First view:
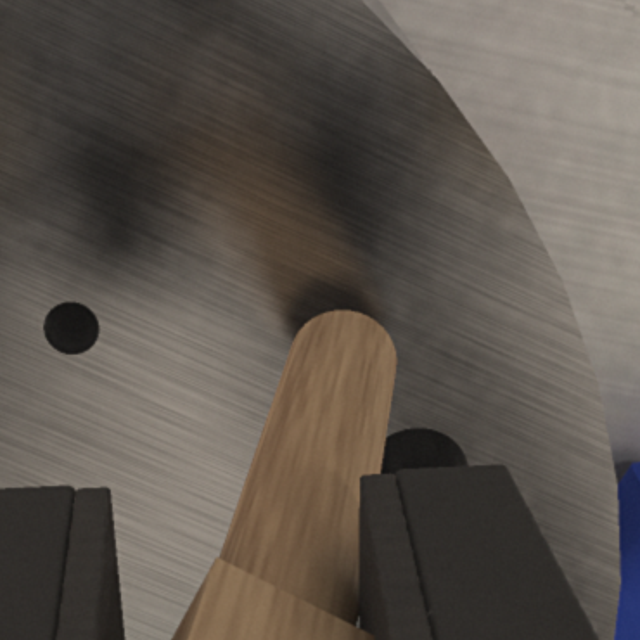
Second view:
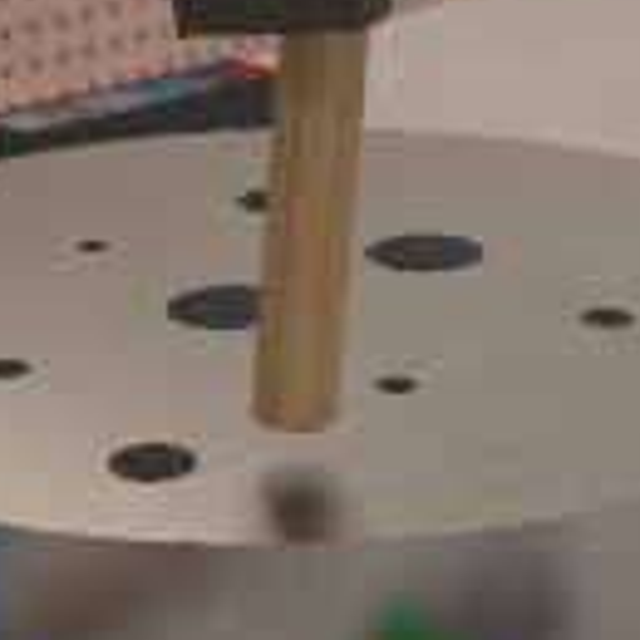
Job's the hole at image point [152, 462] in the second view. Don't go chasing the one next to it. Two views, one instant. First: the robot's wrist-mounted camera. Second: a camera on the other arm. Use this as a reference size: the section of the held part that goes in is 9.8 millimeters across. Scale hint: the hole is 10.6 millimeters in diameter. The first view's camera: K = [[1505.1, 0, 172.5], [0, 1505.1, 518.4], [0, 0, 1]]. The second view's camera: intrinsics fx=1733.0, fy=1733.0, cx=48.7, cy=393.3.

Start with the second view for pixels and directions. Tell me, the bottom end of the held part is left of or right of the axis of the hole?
right
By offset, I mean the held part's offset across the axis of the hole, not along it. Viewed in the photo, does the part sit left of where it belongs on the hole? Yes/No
No
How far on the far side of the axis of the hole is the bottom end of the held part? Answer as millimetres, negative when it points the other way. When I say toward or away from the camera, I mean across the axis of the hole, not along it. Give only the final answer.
-0.3
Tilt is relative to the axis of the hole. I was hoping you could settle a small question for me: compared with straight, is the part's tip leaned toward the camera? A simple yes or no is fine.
Yes
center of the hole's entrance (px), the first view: (415, 477)
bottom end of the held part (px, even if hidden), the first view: (343, 357)
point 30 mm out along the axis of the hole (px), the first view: (462, 634)
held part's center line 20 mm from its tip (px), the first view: (322, 443)
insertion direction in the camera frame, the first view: [0.02, -0.45, 0.89]
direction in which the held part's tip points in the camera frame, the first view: [0.18, -0.44, 0.88]
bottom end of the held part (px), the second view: (293, 423)
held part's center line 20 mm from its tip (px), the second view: (306, 252)
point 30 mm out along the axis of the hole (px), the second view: (140, 218)
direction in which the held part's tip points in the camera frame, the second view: [-0.04, 0.96, 0.27]
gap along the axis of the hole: 4.7 mm
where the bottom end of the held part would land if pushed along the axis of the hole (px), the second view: (293, 459)
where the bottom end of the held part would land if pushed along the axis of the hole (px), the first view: (339, 340)
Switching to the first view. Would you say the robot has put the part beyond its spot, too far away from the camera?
No
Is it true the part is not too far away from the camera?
Yes
